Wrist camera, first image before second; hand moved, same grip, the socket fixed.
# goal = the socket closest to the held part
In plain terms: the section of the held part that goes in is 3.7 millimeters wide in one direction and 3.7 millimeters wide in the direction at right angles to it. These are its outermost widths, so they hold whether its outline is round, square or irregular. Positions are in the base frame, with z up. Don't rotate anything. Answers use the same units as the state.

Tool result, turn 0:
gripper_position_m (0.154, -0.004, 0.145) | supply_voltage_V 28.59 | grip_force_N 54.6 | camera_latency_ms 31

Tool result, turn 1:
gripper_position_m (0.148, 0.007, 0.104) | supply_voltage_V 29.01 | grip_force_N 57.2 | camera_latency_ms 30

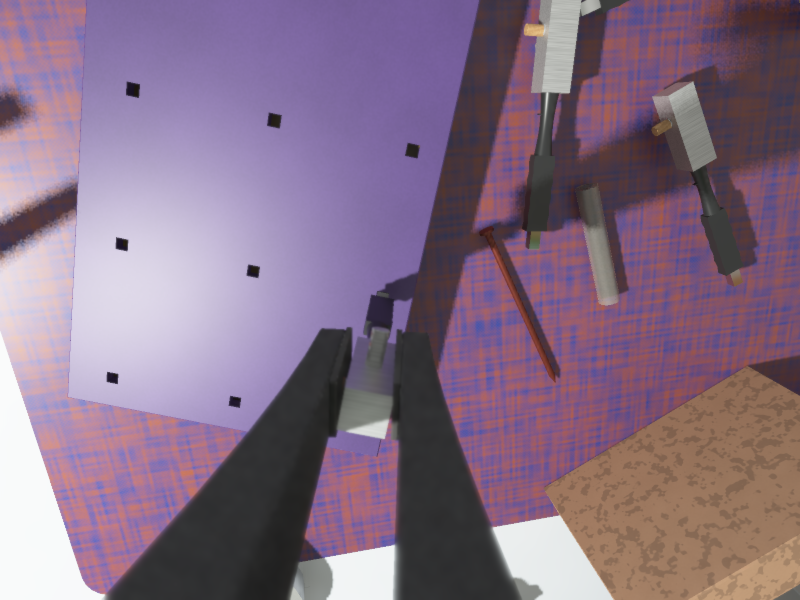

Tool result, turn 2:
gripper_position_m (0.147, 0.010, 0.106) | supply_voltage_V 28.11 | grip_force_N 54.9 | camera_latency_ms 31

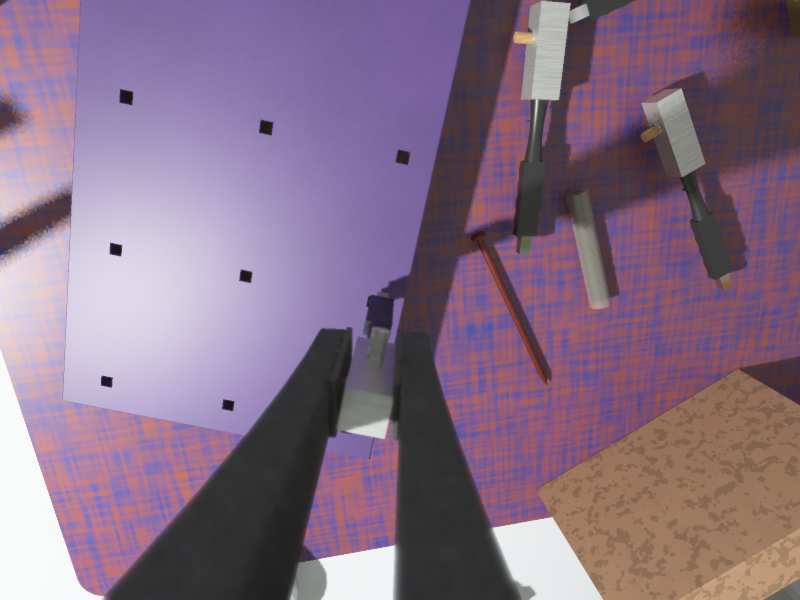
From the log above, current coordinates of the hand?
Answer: (0.147, 0.010, 0.106)
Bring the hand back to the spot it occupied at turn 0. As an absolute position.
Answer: (0.154, -0.004, 0.145)
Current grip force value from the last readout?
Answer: 54.9 N
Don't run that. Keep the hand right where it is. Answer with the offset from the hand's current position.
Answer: (0.000, 0.000, 0.000)
